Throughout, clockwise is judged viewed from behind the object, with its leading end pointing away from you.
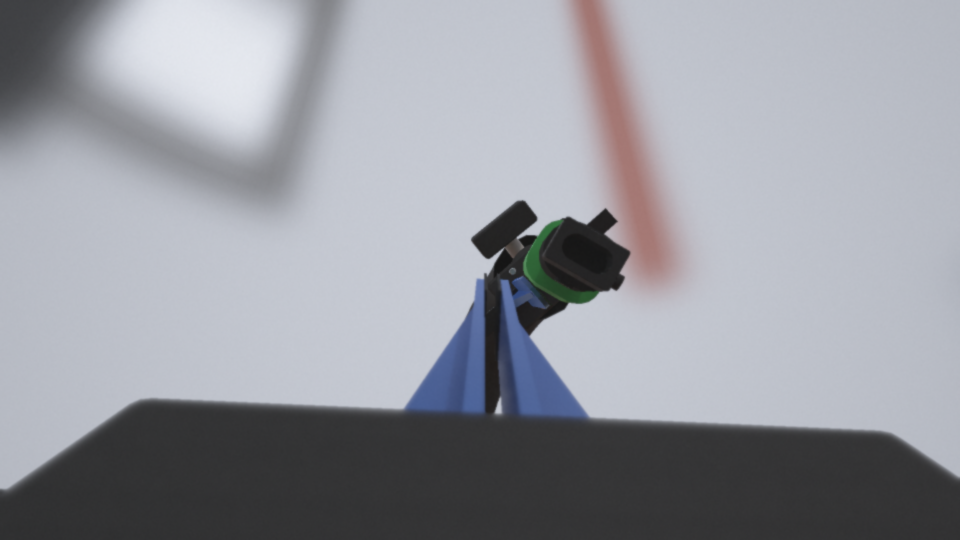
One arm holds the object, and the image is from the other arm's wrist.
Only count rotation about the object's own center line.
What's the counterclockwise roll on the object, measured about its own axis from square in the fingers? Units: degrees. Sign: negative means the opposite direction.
-18
